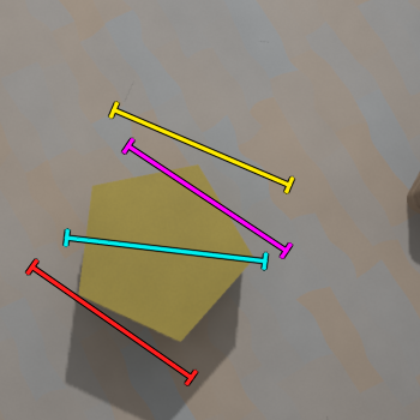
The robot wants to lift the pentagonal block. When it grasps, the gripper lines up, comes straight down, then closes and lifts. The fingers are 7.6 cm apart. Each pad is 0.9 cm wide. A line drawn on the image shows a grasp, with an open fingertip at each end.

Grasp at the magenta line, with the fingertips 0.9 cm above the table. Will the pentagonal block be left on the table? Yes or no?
Yes
